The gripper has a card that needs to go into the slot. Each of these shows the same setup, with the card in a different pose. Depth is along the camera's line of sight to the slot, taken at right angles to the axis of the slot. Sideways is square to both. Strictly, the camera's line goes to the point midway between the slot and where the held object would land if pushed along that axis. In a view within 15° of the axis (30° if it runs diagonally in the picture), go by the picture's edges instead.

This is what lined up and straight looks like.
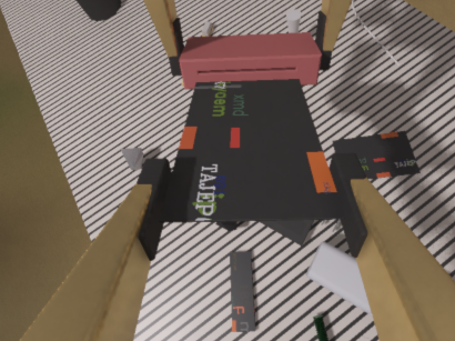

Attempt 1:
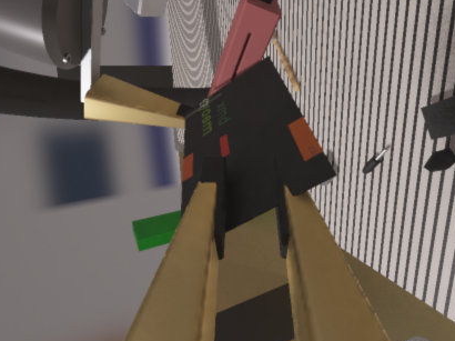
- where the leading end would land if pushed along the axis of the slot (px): (225, 81)
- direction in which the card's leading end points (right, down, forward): [-0.13, -0.62, 0.78]
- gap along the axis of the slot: 5 mm

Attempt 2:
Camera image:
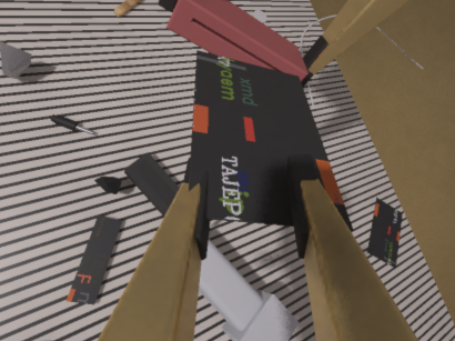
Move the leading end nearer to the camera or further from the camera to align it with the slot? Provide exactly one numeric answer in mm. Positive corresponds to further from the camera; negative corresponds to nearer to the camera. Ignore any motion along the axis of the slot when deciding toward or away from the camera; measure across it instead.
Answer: -3
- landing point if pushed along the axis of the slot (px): (249, 54)
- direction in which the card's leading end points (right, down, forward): [-0.07, -0.75, 0.66]
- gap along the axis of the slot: 11 mm

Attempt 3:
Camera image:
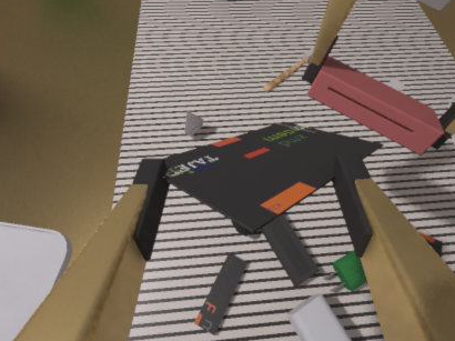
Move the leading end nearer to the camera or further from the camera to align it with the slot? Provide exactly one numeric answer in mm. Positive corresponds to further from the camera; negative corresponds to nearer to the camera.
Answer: 2
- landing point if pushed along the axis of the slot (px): (335, 104)
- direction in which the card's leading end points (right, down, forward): [0.70, -0.24, 0.67]
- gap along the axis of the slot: 38 mm

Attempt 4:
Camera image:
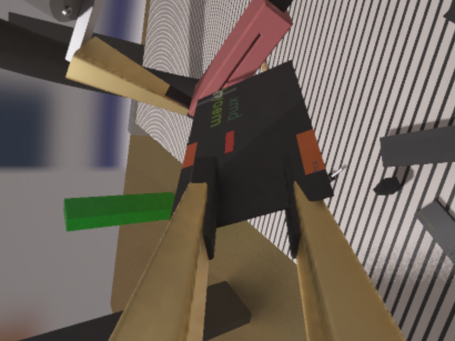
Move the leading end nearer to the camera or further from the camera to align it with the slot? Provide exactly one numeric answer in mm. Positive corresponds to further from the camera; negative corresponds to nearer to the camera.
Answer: 2
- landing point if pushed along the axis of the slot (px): (242, 72)
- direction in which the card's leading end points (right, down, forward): [0.01, -0.65, 0.76]
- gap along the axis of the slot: 11 mm

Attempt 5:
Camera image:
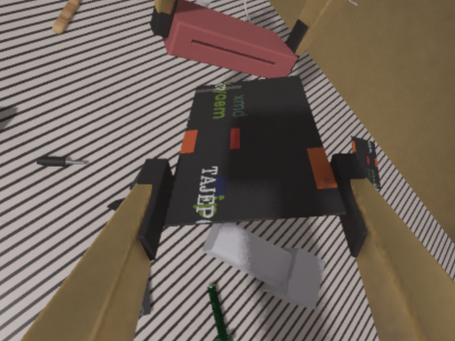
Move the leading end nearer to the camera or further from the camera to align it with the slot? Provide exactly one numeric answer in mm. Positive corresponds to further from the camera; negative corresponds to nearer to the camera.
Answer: -3
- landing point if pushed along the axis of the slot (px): (235, 61)
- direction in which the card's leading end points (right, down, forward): [0.01, -0.65, 0.76]
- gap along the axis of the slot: 20 mm

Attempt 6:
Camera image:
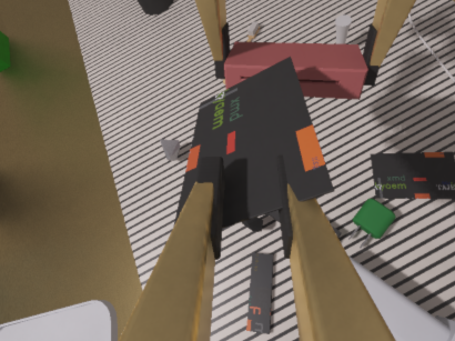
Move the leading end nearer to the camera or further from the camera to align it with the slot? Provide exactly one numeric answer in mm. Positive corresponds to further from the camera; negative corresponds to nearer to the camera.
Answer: 2
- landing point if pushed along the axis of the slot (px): (246, 69)
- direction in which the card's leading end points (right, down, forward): [0.01, -0.65, 0.76]
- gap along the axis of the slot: 14 mm
